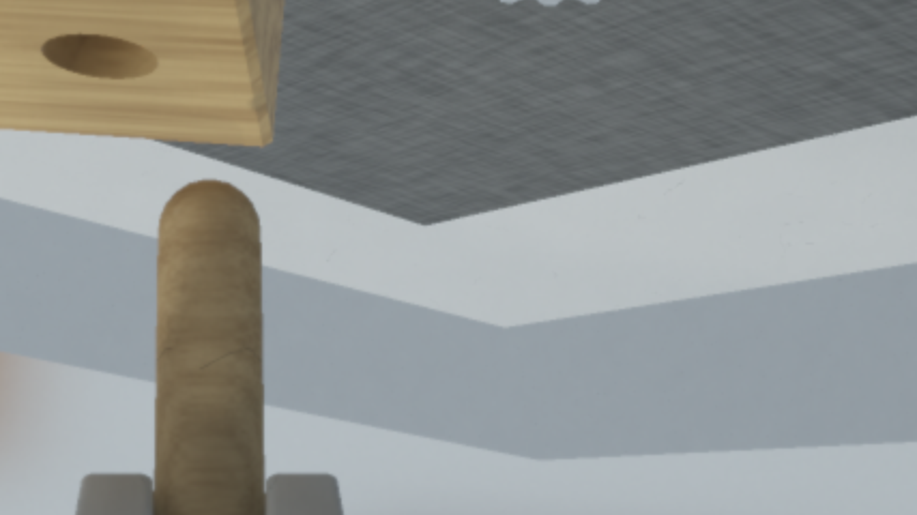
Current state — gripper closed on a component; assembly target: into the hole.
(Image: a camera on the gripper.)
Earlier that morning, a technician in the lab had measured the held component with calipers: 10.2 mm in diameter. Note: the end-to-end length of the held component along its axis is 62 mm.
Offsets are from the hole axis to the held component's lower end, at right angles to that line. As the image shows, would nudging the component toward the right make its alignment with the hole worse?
Yes

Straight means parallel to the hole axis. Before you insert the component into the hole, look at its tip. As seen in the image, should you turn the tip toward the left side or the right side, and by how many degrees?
The right side, 5.9 degrees

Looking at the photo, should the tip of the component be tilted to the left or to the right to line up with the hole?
To the right.

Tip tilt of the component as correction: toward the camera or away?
As correction, the tip should be tilted 2.3° away from the camera.

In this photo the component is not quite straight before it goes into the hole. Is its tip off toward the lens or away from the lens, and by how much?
Toward the lens, 2.3°

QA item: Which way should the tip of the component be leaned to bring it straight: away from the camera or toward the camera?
The tip should be leaned 2.3° away from the camera.

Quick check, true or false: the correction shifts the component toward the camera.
True

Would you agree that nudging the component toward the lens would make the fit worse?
No

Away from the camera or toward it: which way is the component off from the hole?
away
